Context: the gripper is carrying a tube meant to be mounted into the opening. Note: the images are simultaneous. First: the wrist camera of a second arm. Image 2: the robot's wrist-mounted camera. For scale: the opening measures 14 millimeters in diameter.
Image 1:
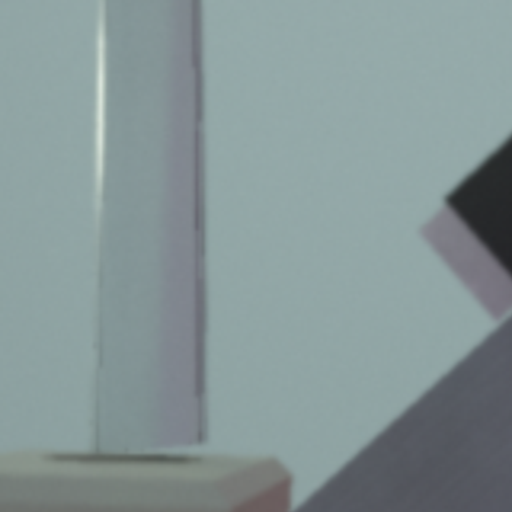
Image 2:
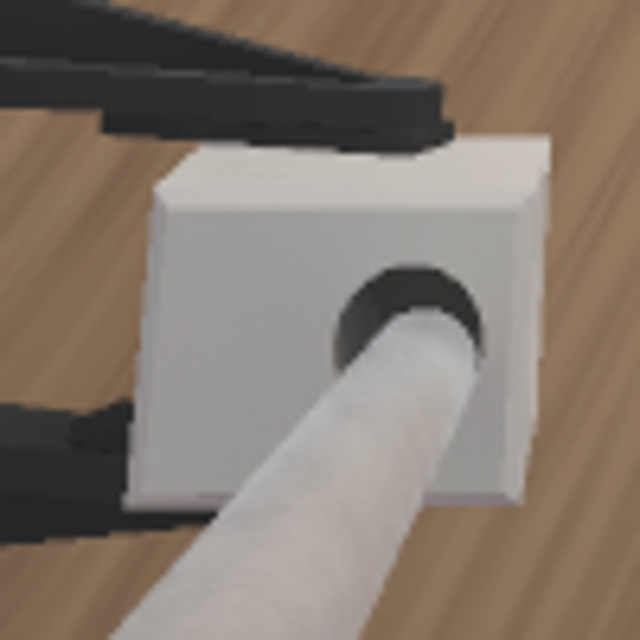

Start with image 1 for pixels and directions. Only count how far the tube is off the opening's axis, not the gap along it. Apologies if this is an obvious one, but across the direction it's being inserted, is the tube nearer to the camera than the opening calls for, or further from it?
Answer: further
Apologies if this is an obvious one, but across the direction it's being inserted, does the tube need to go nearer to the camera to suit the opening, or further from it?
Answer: nearer
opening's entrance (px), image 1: (122, 458)
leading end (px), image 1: (149, 448)
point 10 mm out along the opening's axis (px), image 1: (136, 339)
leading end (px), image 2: (420, 370)
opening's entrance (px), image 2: (408, 345)
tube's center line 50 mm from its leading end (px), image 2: (366, 455)
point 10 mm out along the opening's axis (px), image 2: (397, 372)
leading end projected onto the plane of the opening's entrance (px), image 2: (421, 368)
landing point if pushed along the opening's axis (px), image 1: (148, 457)
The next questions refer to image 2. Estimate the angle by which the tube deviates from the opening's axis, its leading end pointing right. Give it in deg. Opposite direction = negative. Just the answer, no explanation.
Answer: 0
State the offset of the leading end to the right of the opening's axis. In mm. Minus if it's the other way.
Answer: 1.3
